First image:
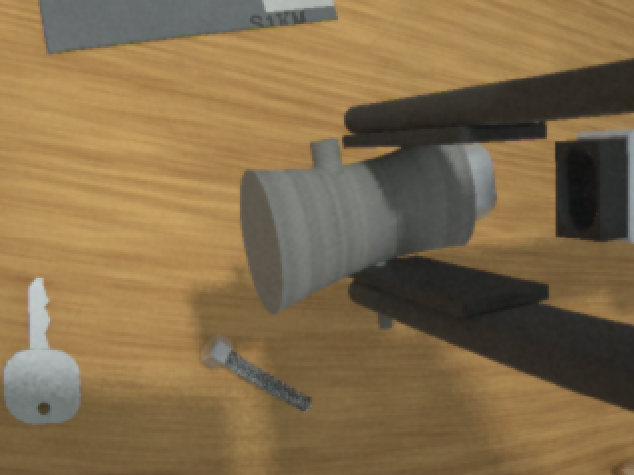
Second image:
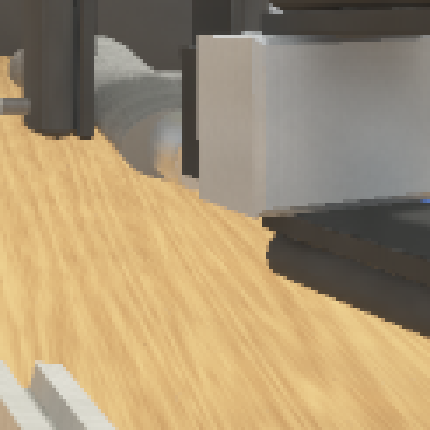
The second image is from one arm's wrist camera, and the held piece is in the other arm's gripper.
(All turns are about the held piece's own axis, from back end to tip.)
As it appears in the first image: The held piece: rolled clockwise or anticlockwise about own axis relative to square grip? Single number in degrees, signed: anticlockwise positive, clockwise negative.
1
